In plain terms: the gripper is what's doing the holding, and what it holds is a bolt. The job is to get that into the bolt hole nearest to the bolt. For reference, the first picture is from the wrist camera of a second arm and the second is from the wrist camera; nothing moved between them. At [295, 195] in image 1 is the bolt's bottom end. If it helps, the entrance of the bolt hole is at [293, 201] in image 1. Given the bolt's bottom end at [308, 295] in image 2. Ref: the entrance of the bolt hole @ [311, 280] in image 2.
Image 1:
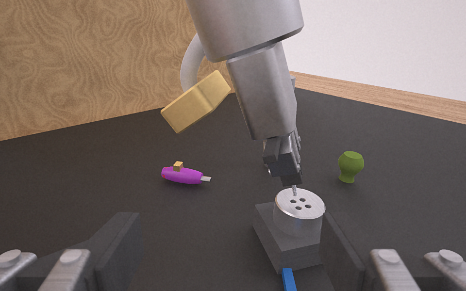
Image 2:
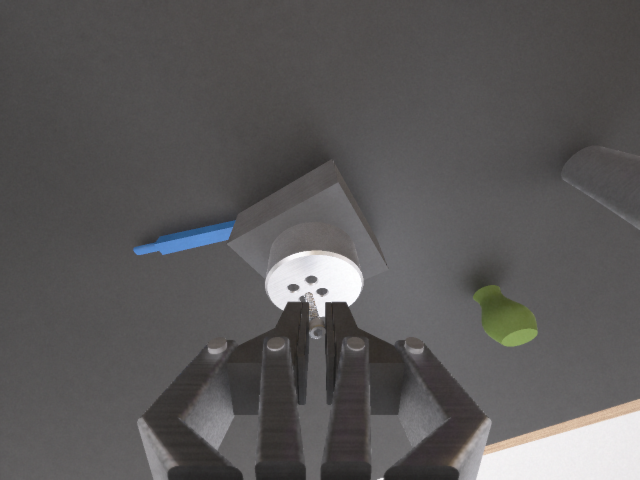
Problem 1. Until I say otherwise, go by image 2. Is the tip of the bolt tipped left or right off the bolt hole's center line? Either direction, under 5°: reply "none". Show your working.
Tip at [308, 295]
20 mm back along its center line: [316, 327]
If it were straight, that would be at [309, 339]
The difference has a component of 7.7 px right
At about 2.77 px/mm, that's 7.7 / 2.77 = 2.8 mm
Its back end leans asin(2.8 / 20) = 8° that way, so its tip points left
=> Left
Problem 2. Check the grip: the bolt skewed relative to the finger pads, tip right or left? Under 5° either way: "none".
Left
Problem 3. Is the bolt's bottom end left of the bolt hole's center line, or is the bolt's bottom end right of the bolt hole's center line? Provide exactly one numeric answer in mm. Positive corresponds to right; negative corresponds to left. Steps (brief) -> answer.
Tip at [308, 295], bolt hole at [311, 280]
Gap along the axis ≈ 7.7 mm
Pushed straight in, it lands at [308, 282]
Its miss has a component of 3.3 px left
Scale that way ≈ 2.2 px/mm
Offset = 3.3 / 2.2 = 1.5 mm
=> -1.5
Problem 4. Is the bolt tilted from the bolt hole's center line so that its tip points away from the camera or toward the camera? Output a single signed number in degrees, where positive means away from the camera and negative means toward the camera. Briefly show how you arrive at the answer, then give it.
If it were straight, the bolt would be seen about 51° from end-on
It's seen about 35° from end-on
Its back end leans 51 - 35 = 16° toward the camera, so its tip points away from the camera
=> +16
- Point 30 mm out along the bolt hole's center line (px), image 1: [298, 173]
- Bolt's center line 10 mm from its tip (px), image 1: [293, 185]
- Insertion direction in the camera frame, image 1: [-0.05, 0.90, 0.43]
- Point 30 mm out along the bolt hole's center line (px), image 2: [313, 343]
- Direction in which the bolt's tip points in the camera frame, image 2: [-0.19, -0.37, 0.91]
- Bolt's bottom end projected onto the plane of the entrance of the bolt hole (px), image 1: [294, 202]
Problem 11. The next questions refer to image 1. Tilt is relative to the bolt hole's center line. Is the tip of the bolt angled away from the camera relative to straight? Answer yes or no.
no
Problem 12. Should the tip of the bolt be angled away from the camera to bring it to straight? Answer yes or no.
yes
